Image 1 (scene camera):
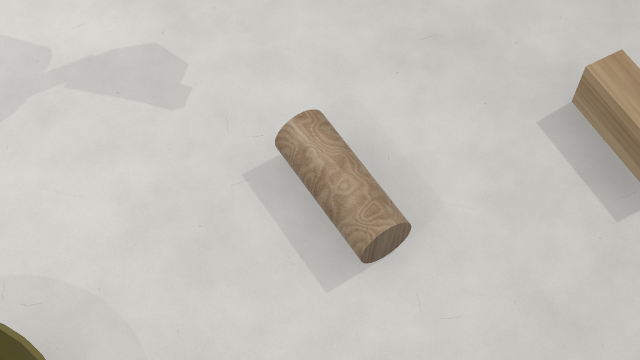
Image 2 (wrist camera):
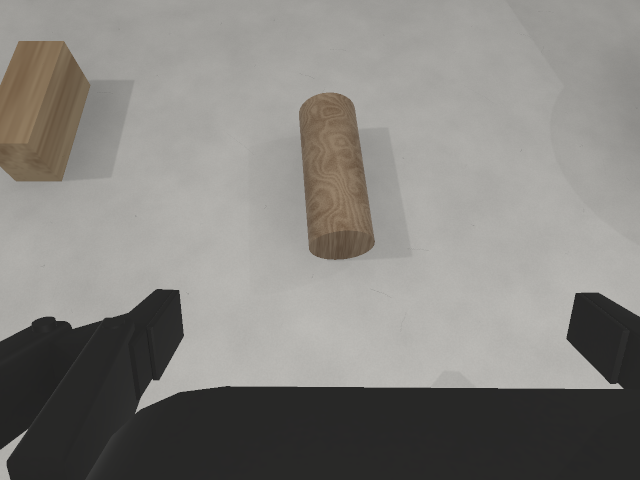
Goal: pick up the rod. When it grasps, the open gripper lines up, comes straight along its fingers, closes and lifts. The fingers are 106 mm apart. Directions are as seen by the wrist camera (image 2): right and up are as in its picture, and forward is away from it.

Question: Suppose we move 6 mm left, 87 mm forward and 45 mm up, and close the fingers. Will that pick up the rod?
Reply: No

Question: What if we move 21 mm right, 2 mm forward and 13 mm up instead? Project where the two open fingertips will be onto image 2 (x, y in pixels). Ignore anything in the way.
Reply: (258, 264) and (639, 267)

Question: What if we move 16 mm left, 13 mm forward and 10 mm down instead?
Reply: (141, 339) and (491, 342)
